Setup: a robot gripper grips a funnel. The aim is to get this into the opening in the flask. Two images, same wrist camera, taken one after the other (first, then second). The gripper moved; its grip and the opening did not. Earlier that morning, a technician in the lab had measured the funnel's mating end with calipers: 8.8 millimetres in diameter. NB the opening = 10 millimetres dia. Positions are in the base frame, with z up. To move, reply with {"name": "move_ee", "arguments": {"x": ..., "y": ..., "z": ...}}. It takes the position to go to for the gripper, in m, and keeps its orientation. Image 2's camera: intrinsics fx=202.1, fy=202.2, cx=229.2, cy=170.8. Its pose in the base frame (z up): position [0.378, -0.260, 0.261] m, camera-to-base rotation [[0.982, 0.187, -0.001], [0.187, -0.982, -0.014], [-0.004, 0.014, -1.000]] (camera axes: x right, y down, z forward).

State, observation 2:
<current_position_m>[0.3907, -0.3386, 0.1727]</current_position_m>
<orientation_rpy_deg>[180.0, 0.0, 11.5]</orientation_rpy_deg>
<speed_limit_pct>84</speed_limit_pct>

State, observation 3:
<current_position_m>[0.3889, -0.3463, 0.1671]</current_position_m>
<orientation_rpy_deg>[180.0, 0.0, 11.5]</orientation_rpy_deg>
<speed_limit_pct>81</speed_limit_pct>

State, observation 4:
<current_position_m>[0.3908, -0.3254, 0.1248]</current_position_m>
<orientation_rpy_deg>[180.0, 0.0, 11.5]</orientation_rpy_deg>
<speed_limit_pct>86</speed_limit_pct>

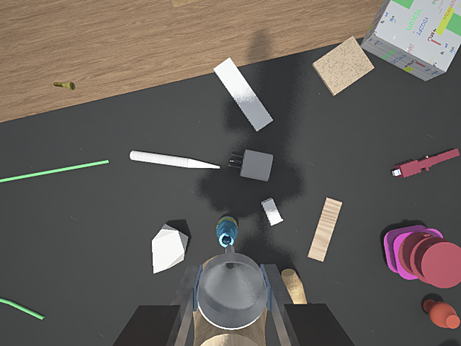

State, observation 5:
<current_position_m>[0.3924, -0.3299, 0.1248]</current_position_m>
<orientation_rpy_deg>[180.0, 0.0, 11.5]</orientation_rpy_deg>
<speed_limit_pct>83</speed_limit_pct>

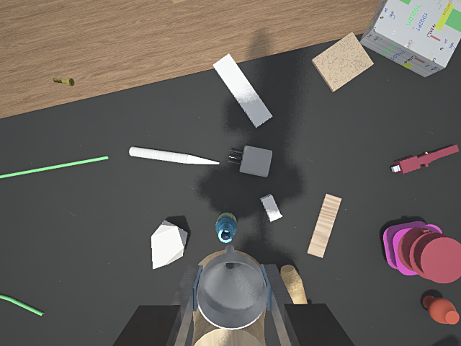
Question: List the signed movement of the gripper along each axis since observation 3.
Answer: [0.0035, 0.0164, -0.0423]
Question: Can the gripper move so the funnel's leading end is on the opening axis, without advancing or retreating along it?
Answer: {"name": "move_ee", "arguments": {"x": 0.3883, "y": -0.3313, "z": 0.1248}}
